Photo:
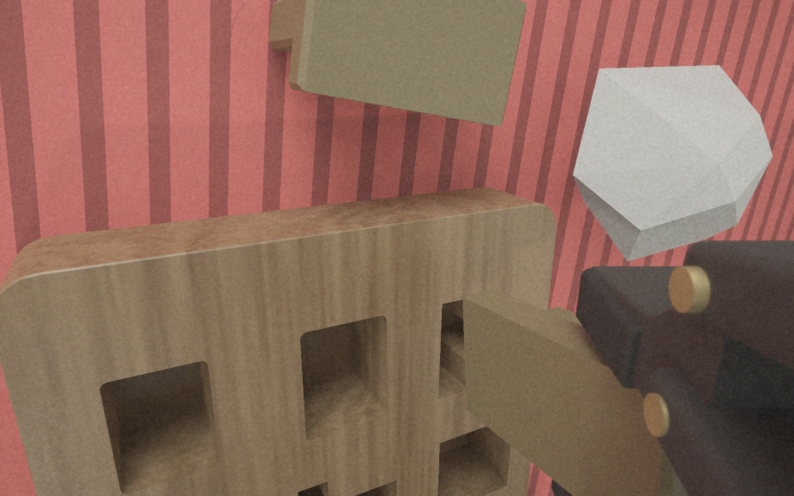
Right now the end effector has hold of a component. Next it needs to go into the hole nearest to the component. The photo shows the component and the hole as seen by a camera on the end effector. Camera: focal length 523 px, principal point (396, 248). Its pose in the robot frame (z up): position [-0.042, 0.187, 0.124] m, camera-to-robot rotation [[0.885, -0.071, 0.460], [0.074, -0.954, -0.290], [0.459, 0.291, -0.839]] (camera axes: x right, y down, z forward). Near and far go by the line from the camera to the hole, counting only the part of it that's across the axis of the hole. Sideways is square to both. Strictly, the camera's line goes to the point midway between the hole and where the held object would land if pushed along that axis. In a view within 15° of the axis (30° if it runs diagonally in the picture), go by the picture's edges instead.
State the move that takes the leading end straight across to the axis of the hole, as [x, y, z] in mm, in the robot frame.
[8.1, -11.1, 0.0]
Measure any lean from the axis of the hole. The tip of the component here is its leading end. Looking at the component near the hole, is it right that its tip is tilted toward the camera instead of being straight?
No
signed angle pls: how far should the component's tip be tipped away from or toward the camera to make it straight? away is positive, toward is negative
-3.9°
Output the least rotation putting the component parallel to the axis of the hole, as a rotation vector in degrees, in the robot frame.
[6, 1, 0]
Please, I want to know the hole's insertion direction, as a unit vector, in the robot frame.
[0.00, 0.00, -1.00]
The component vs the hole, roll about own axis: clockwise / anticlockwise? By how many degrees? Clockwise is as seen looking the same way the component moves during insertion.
Anticlockwise, 1.5°
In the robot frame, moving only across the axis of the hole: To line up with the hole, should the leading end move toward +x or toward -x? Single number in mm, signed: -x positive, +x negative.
-8
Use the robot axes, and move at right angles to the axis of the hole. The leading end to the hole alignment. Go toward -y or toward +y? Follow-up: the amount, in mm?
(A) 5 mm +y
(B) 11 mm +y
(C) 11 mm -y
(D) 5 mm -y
C
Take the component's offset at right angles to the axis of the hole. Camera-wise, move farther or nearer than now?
Farther
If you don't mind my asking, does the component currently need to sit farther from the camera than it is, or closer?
farther
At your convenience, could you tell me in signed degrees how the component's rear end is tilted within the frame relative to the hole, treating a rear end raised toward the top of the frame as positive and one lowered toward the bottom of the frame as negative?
+4.6°
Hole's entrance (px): (484, 341)
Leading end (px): (510, 338)
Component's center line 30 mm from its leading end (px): (619, 396)
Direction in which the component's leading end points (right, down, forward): [-0.46, -0.19, 0.87]
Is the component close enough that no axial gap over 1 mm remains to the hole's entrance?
No
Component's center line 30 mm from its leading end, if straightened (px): (617, 411)
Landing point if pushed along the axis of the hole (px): (463, 306)
